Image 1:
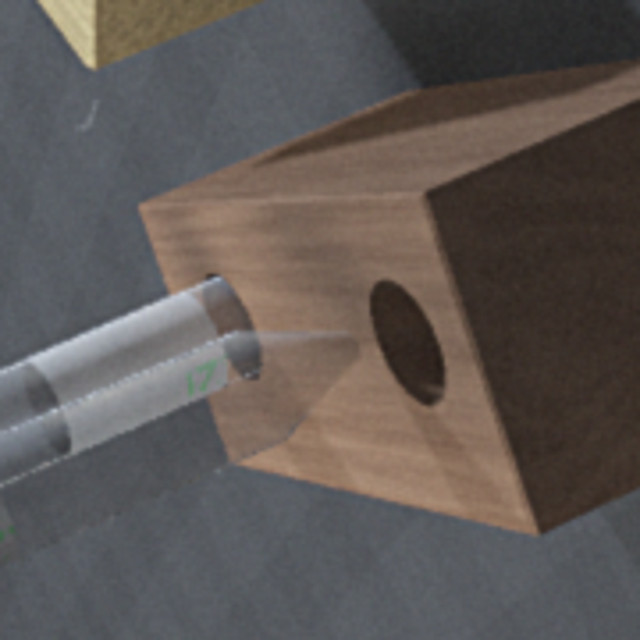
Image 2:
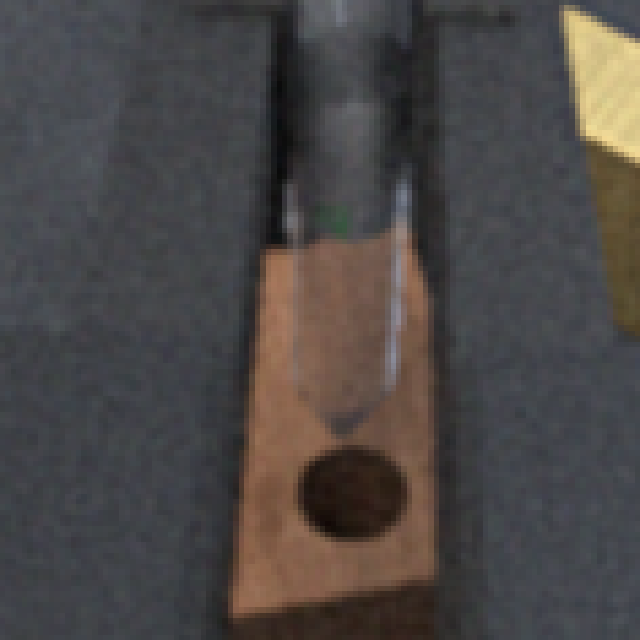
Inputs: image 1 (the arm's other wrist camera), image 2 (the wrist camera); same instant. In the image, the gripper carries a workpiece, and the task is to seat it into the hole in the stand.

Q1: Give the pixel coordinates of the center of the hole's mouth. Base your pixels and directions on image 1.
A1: (407, 343)
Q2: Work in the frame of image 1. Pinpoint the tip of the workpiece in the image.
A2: (353, 346)
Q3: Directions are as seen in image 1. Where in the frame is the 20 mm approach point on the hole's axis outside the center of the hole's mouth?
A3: (188, 441)
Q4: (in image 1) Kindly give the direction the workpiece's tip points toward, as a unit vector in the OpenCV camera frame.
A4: [0.90, -0.40, 0.17]
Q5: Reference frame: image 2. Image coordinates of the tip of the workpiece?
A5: (341, 428)
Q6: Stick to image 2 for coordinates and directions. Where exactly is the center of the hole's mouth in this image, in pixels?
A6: (352, 493)
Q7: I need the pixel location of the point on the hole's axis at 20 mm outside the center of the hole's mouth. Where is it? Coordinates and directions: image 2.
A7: (359, 370)
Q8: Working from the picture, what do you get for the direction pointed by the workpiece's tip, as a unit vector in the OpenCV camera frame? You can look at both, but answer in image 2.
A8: [-0.07, 0.73, 0.67]
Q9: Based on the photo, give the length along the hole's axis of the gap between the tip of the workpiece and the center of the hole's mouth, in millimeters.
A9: 2
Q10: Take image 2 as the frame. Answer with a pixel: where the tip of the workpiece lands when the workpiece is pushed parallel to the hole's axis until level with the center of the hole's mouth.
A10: (340, 438)
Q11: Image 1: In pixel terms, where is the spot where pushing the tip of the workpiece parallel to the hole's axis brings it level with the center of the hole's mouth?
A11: (371, 338)
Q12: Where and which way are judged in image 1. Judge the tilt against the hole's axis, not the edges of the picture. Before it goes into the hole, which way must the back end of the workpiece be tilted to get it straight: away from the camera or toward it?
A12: The back end must be tilted 2° toward the camera.
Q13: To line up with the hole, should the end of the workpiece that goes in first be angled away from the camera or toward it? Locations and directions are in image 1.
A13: away
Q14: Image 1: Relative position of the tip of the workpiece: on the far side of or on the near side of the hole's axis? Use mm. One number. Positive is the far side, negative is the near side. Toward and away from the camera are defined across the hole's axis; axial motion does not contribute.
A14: +6
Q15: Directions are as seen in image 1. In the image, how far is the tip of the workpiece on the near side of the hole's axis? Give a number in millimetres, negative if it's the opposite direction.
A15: -6
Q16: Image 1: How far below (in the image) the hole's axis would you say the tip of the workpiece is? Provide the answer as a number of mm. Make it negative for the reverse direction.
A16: -2
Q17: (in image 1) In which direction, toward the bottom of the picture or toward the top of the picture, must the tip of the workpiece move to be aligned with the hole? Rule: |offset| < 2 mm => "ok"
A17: ok
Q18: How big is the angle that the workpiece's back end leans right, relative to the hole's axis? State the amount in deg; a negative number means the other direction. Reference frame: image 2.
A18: -1
